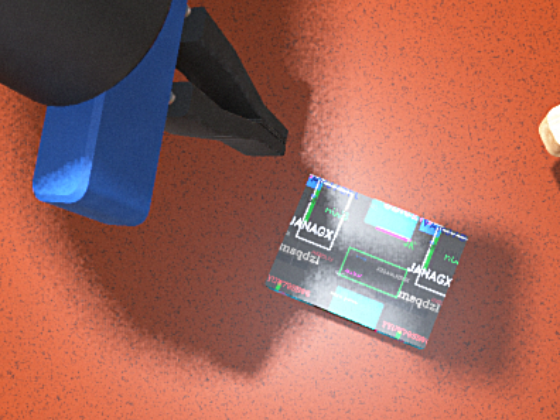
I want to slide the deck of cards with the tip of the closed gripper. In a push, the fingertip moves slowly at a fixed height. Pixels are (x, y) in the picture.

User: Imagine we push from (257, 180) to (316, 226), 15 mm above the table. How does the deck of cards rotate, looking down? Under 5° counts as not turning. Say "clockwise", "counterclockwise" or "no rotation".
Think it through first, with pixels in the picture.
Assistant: In the picture, it goes mostly right.
The center of mass is at (366, 263).
The push's line passes through the center of mass.
Pushing right, through the center of mass, slides it with almost no turn.
Answer: no rotation
